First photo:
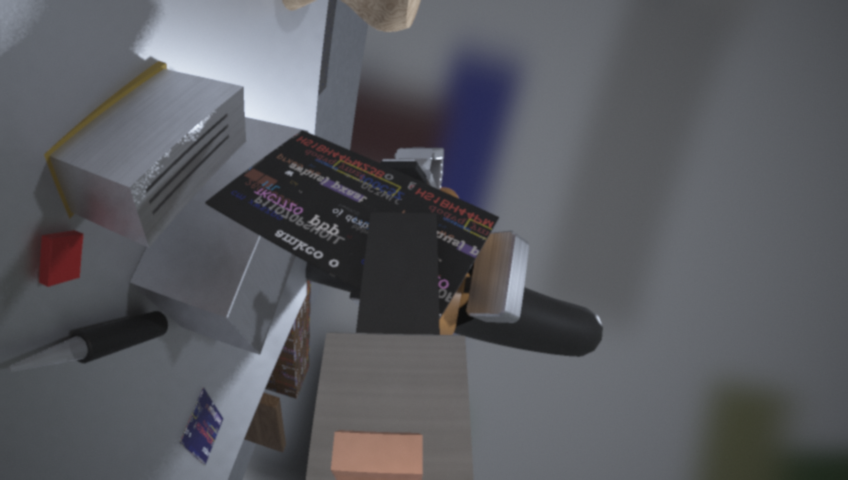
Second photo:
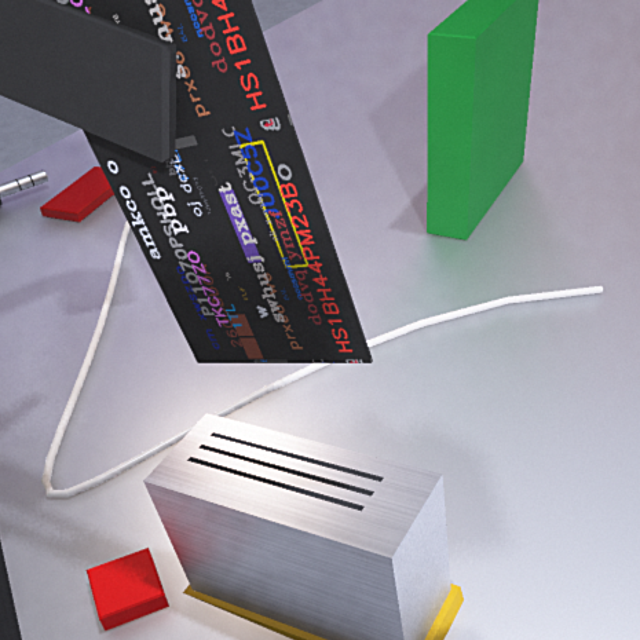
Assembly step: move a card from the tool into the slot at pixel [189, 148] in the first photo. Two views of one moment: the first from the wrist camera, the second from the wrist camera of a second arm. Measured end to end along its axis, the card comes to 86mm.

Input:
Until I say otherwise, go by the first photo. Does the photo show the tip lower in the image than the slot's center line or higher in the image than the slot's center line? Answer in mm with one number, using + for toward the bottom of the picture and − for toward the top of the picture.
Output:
-2.3

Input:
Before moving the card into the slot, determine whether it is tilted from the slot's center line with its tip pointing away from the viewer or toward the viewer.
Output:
Away

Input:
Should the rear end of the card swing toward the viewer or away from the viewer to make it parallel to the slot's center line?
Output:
Away

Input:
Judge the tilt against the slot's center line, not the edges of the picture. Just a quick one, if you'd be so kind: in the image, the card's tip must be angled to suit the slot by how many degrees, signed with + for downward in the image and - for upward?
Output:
+7°
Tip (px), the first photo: (257, 162)
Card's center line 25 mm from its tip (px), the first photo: (310, 188)
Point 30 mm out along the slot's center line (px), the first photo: (253, 168)
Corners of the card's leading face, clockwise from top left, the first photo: (207, 199), (299, 131), (299, 132), (207, 201)
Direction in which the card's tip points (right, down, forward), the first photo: [-0.88, -0.42, 0.20]
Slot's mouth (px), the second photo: (292, 455)
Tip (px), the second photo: (279, 362)
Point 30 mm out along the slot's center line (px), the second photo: (269, 365)
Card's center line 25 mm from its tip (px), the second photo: (239, 268)
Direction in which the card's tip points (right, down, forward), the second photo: [0.29, 0.75, 0.59]
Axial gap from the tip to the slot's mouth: 30.4 mm
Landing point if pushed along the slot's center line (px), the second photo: (301, 454)
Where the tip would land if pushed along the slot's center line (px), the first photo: (192, 143)
